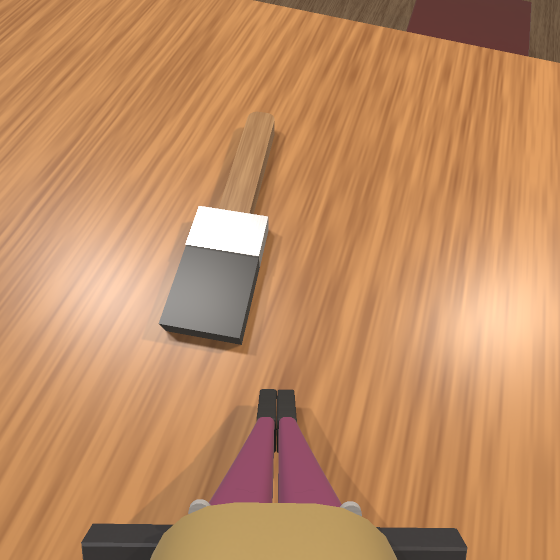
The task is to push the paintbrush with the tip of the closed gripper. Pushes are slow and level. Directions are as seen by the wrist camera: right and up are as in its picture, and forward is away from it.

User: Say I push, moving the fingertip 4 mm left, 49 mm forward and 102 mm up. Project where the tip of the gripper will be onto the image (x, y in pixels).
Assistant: (271, 200)

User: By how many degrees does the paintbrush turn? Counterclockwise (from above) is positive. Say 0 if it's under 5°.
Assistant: 0
